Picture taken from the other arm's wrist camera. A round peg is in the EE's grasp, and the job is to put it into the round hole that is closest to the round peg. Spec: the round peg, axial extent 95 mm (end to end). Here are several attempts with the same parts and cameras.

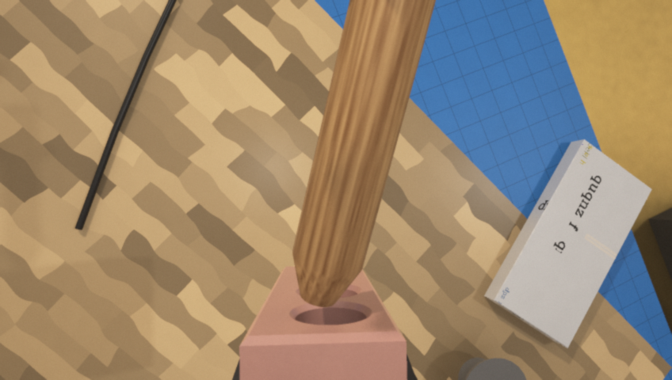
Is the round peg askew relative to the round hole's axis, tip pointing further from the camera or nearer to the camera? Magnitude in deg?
15° further
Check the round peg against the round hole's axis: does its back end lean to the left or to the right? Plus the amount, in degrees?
14° right
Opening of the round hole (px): [330, 311]
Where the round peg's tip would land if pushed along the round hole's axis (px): [318, 313]
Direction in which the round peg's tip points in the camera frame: [-0.23, 0.95, 0.21]
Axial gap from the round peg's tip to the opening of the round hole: 3.4 mm

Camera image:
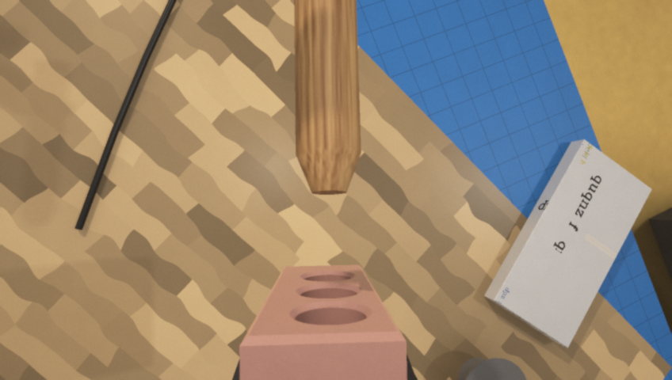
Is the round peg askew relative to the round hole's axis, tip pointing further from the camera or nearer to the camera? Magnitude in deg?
6° nearer
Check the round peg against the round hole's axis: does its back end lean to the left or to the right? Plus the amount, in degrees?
0°
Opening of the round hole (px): [330, 311]
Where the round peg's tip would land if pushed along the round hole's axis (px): [331, 308]
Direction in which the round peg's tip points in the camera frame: [0.02, 0.99, -0.13]
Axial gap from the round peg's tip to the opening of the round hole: 24.7 mm

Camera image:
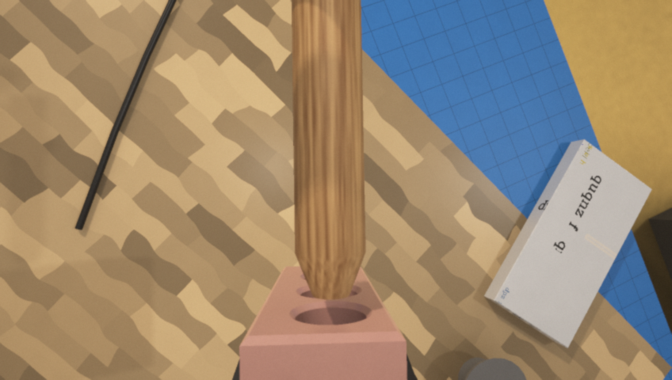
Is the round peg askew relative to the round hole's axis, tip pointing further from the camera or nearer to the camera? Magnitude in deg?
0°
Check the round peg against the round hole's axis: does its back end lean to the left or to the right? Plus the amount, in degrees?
0°
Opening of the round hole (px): [330, 311]
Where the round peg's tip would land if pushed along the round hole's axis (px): [331, 314]
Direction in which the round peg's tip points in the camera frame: [0.02, 1.00, -0.03]
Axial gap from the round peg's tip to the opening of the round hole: 4.0 mm

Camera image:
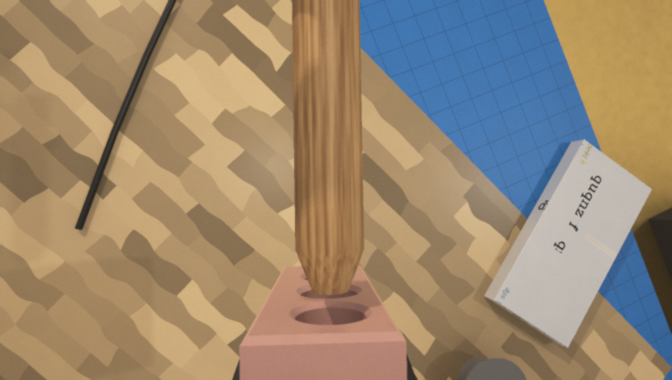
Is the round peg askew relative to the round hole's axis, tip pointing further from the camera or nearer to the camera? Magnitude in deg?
0°
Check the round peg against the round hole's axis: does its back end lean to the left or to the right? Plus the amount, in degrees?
0°
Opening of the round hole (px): [330, 311]
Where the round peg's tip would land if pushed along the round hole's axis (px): [330, 311]
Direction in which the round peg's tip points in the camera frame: [0.02, 1.00, -0.03]
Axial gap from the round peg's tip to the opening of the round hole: 4.4 mm

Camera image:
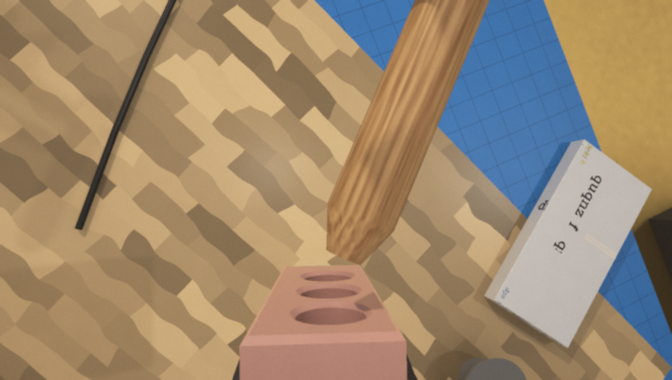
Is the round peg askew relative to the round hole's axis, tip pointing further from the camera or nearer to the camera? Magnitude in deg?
3° nearer
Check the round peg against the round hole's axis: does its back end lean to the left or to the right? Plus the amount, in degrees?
24° right
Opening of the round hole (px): [330, 311]
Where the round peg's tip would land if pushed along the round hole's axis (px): [344, 316]
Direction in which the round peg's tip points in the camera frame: [-0.39, 0.92, -0.07]
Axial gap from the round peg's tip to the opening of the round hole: 11.8 mm

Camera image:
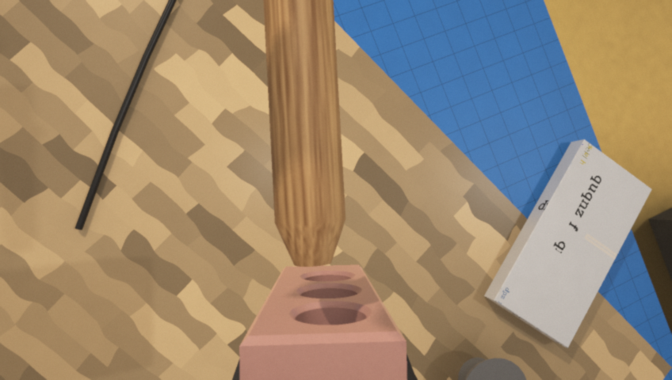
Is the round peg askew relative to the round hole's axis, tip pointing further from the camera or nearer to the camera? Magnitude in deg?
0°
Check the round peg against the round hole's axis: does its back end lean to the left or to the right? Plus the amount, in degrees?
2° left
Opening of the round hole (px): [330, 311]
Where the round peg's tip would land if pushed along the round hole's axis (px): [313, 315]
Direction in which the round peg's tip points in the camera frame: [0.06, 1.00, -0.03]
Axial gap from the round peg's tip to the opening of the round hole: 10.4 mm
